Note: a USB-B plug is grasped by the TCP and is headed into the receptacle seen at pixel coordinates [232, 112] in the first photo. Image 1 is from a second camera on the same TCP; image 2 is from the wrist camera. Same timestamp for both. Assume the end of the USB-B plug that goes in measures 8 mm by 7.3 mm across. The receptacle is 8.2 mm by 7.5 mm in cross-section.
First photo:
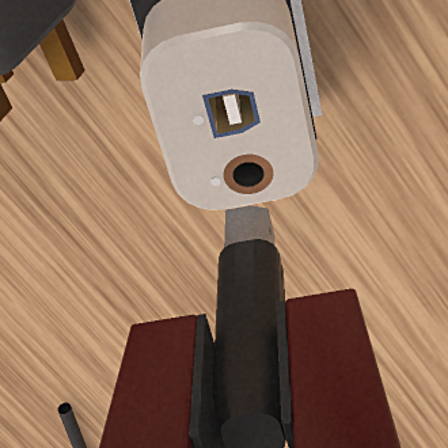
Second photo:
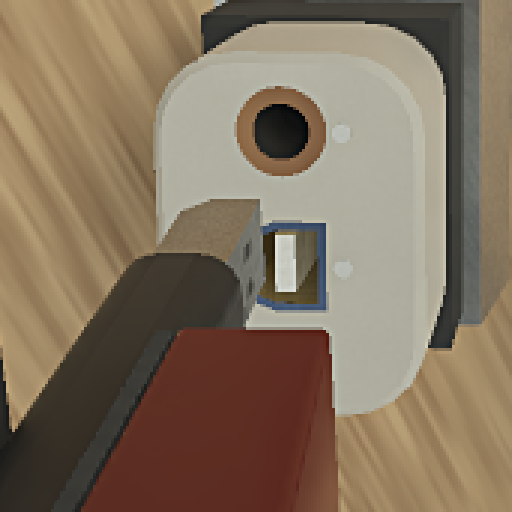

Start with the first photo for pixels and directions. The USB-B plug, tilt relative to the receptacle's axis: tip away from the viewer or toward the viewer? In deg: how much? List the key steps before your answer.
If it were straight, the USB-B plug would be seen about 41° from end-on
It's seen about 34° from end-on
Its tail end leans 41 - 34 = 7° toward the viewer, so its tip points away from the viewer
So: 7 degrees away

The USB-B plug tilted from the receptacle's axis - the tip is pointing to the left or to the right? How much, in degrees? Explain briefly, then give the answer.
Tip at (250, 224)
30 mm back along its center line: (252, 338)
If it were straight, that would be at (263, 356)
The difference has a component of 9.9 px to the left
At about 6.8 px/mm, that's 9.9 / 6.8 = 1.5 mm
Its tail end leans asin(1.5 / 30) = 3° that way, so its tip points to the right
So: 3 degrees right

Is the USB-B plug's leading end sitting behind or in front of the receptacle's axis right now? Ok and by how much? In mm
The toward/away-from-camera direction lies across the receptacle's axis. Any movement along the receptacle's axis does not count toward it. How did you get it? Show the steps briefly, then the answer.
The first photo: tip at (250, 224), receptacle at (232, 112)
The second photo: tip at (223, 238), receptacle at (283, 266)
Let g be the gap along the axis, d the offset away from the first photo's camera, and s the offset to the right in the first photo
s ≈ 1.5 mm
In the first photo it looks 19.8 mm out along the axis: 0.56 g + 0.83 d - 0.01 s = 19.8
In the second photo it looks 0.8 mm out along the axis: 0.43 g - 0.81 d + 0.4 s = 0.8
Solving: g = 20.0 mm, d = 10.4 mm
So: 10.4 mm behind

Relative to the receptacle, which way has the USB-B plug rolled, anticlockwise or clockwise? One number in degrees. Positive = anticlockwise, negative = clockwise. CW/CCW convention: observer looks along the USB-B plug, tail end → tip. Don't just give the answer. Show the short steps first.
Across its tip, its midline runs from (230, 227) to (271, 220)
Matched to the receptacle, that would run from (230, 227) to (271, 220)
So it's rolled about 0°
So: 0

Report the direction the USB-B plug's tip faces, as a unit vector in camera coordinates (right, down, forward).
[0.03, -0.47, 0.88]

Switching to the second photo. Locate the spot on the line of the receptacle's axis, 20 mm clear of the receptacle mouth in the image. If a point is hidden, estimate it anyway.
(227, 348)

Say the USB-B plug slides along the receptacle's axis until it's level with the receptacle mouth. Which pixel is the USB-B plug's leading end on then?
(280, 172)

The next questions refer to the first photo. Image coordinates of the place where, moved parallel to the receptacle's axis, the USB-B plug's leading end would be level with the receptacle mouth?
(244, 156)
